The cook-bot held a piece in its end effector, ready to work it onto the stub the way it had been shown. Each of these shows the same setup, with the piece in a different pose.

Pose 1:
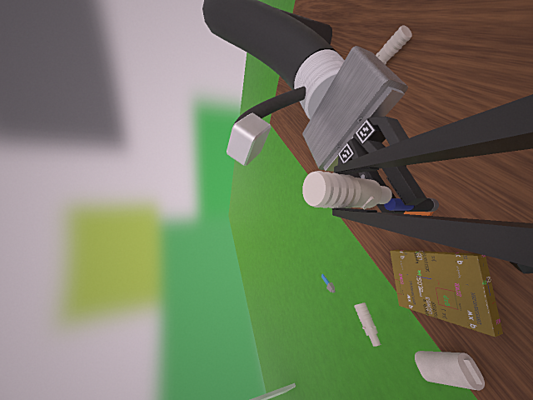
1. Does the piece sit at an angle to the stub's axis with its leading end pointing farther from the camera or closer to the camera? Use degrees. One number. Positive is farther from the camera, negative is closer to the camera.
4

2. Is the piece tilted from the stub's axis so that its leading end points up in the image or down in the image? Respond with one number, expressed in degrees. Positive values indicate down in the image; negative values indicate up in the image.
2

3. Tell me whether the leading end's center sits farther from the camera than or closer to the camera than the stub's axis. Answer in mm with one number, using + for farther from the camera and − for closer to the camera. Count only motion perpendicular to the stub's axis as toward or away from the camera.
6

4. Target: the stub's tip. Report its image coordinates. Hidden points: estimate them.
(389, 204)

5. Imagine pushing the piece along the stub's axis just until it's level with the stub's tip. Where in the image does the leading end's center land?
(383, 195)

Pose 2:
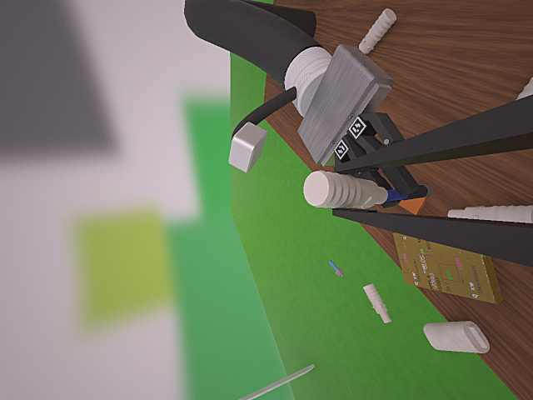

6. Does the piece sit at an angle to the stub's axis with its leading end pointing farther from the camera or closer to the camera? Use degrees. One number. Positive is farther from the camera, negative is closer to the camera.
9

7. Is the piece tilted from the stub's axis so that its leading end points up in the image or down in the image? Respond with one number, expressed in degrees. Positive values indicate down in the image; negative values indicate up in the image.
8

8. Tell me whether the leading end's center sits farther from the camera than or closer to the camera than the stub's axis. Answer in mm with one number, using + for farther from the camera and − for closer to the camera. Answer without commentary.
-1

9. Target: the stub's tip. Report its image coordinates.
(386, 195)

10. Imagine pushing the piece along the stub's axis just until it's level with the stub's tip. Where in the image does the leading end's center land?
(387, 194)

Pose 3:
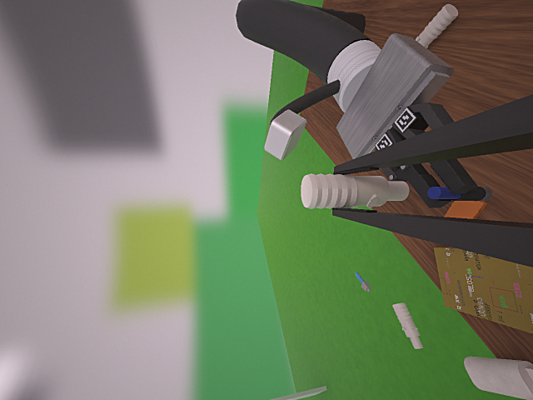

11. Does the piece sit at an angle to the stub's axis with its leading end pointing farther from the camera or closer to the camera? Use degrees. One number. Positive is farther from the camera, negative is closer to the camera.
-7

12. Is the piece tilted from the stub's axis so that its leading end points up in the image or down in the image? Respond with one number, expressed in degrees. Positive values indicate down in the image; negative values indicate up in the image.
-1

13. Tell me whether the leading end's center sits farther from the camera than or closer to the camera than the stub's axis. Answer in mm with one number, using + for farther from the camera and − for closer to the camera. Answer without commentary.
2

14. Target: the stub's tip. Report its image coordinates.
(433, 192)

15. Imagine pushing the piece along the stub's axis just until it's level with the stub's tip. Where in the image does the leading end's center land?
(431, 191)

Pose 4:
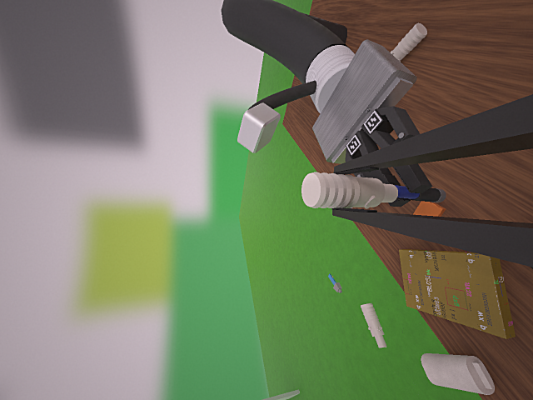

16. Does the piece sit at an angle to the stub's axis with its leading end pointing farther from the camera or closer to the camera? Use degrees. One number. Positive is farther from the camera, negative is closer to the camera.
1

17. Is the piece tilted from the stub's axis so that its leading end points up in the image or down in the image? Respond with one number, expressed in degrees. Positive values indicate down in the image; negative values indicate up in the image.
-2

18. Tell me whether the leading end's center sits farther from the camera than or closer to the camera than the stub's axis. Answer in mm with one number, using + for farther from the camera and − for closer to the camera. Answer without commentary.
-1

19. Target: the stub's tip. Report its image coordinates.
(394, 191)

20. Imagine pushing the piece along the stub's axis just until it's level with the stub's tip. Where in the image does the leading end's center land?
(395, 194)

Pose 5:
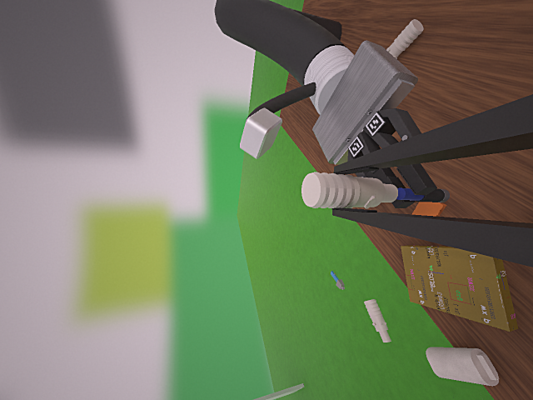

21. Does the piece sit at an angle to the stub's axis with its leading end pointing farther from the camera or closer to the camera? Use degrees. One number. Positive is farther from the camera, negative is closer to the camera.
0

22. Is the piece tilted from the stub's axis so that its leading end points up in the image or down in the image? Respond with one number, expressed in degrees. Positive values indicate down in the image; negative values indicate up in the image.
0

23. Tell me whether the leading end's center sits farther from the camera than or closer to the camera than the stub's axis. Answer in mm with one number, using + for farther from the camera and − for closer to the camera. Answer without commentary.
0

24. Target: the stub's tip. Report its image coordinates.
(399, 193)

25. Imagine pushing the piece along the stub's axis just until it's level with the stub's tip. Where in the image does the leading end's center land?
(399, 193)
